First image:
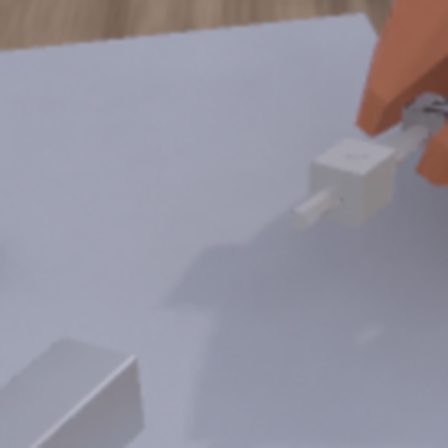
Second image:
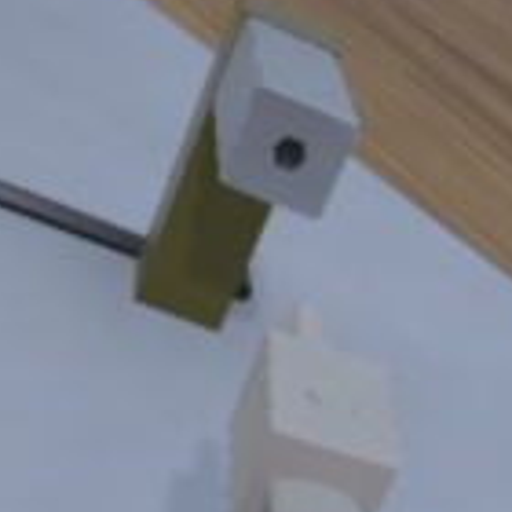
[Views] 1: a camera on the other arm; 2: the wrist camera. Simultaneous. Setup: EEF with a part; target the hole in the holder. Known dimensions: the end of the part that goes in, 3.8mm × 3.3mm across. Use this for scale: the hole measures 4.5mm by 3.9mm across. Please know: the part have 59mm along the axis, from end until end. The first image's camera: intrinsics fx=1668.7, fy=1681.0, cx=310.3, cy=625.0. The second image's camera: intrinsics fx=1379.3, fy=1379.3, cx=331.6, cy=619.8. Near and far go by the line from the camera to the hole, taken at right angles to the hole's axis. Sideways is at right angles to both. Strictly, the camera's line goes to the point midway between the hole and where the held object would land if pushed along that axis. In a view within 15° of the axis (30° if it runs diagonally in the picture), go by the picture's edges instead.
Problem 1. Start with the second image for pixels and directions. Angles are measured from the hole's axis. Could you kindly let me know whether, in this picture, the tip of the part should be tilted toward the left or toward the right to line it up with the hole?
The tip should be tilted toward the left.
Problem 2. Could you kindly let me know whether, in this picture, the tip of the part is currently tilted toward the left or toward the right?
The tip is tilted toward the right.
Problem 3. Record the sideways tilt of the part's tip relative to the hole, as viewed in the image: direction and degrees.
Right, 3°
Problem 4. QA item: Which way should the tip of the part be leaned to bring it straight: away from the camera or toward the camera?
The tip should be leaned 4° away from the camera.
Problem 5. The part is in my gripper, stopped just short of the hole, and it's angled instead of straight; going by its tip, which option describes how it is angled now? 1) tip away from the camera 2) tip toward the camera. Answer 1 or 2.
2
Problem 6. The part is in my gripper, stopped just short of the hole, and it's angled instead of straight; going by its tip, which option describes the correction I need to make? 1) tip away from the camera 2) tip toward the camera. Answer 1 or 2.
1
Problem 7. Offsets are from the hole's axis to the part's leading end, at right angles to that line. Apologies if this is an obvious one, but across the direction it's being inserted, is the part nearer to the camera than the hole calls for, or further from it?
nearer
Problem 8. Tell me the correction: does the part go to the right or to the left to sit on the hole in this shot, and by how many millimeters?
To the right, 2 millimeters
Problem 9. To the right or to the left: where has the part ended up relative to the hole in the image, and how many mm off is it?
To the left, 2 mm
